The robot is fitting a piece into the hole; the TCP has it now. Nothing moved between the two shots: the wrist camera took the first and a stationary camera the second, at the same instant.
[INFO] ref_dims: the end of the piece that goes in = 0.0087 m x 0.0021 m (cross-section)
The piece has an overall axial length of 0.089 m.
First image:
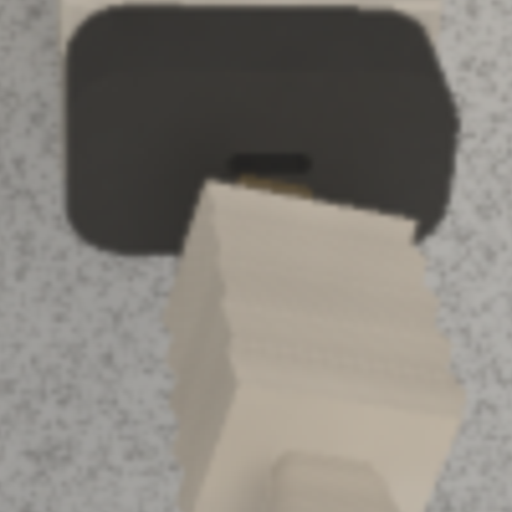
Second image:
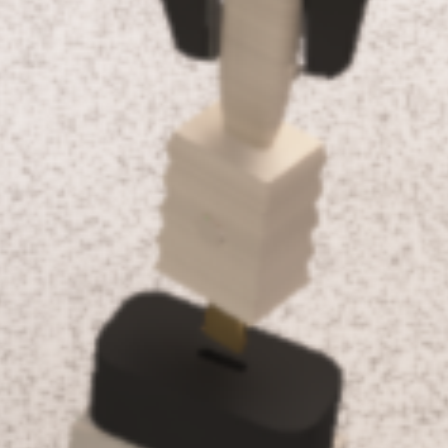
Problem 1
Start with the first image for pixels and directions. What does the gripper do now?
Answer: Roll the piece 13° counterclockwise, as seen from its rear end. Then slide it straight in.

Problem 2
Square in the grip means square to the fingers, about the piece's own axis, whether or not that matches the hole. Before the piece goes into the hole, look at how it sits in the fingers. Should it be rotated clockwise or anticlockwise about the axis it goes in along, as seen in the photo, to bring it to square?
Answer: It should be rotated anticlockwise.

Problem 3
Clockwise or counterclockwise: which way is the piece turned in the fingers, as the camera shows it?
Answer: clockwise
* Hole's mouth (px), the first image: x=269, y=164
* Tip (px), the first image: x=273, y=189
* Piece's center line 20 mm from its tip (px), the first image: x=293, y=299
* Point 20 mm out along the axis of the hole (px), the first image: x=289, y=266
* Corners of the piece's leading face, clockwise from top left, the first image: x=240, y=174, x=311, y=188, x=306, y=203, x=235, y=189
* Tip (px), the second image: x=224, y=340
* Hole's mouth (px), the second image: x=222, y=359
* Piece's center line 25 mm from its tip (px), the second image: x=237, y=230
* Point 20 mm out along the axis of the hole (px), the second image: x=233, y=271
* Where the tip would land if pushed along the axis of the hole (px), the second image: x=221, y=360
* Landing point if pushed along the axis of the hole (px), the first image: x=269, y=166
